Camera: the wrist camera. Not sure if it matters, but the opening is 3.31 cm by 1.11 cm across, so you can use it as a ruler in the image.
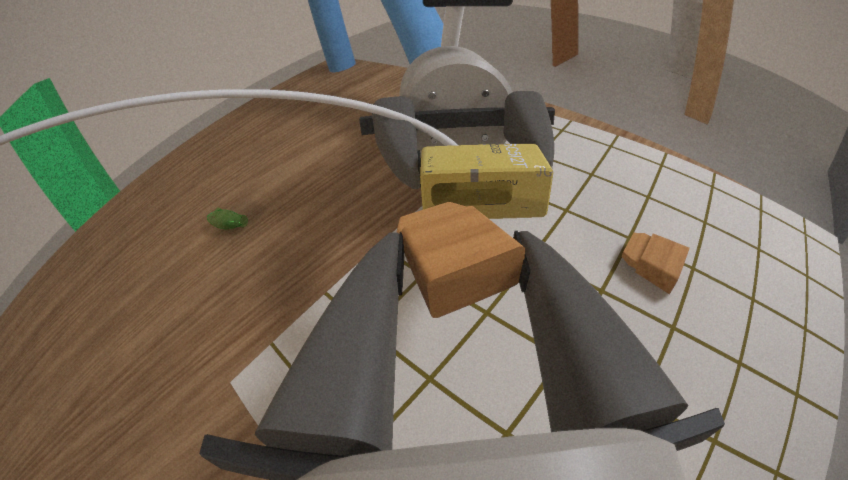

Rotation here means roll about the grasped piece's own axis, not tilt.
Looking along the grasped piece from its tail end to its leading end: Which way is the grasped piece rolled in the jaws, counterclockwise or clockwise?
counterclockwise

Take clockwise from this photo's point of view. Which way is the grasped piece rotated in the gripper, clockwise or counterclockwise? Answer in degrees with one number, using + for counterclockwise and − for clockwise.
5

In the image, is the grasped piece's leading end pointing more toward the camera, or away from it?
away

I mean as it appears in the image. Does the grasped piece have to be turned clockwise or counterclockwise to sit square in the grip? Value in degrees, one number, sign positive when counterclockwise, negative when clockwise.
-5
